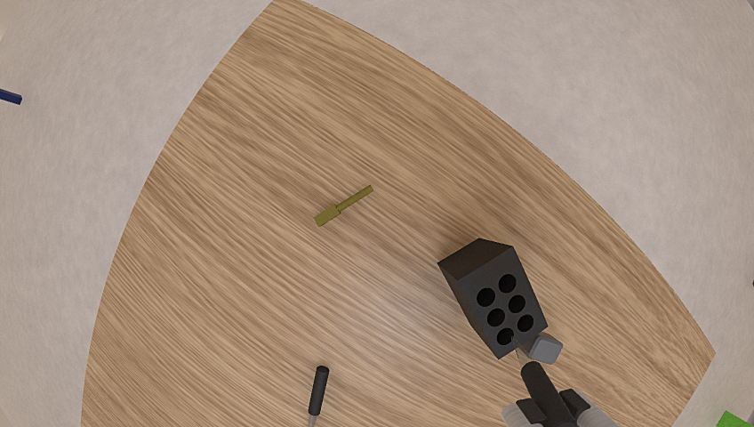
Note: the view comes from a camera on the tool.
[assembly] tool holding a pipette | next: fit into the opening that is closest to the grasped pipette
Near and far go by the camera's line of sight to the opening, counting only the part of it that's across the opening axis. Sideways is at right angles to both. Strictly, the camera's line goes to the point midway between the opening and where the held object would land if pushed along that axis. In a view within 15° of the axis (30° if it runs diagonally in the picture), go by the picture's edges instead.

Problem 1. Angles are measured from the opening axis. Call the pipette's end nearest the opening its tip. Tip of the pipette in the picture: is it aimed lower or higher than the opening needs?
higher

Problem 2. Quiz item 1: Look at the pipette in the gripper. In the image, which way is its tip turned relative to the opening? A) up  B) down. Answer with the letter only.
A

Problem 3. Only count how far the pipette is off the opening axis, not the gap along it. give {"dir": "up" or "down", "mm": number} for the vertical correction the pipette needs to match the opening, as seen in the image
{"dir": "down", "mm": 3.1}

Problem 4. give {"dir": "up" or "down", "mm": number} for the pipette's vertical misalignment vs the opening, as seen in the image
{"dir": "up", "mm": 3.1}

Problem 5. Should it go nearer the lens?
Yes

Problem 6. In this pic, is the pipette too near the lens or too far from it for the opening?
Too far

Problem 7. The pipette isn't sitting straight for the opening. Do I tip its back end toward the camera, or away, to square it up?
Away
